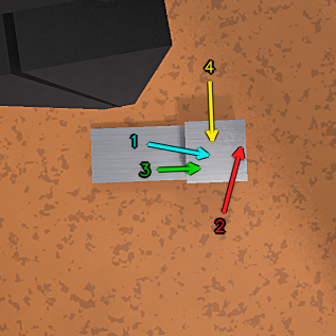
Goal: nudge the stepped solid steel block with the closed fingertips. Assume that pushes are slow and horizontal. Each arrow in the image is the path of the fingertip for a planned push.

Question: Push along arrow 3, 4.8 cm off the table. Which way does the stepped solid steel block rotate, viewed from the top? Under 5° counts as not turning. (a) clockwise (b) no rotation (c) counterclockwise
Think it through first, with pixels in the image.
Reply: The push goes from (159, 169) to (197, 168).
In the image, it goes mostly right.
The center of mass is at (190, 152).
The push's line passes below the center of mass.
Pushing right, below the center of mass, turns it counterclockwise.
Answer: c
